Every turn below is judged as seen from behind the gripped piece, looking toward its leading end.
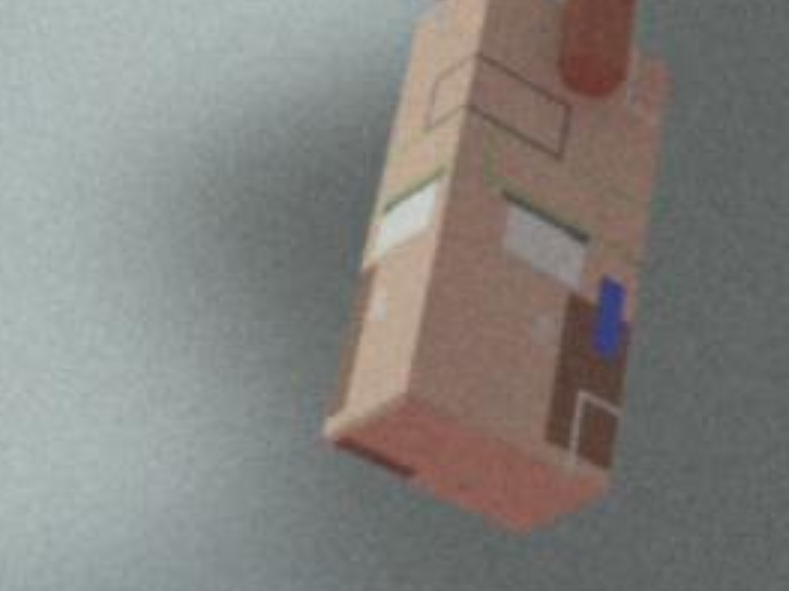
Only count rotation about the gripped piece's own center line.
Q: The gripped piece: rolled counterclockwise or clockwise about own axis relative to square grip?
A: Counterclockwise

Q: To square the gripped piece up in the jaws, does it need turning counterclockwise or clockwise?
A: Clockwise
